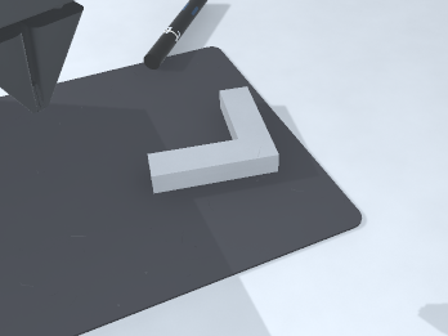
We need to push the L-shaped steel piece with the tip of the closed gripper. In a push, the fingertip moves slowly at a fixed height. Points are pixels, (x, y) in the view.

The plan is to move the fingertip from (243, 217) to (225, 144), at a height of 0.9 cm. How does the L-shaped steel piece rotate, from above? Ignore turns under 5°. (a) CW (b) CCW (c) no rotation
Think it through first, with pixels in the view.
In the view, it goes mostly up.
The center of mass is at (226, 143).
The push's line passes through the center of mass.
Pushing up, through the center of mass, slides it with almost no turn.
Answer: c
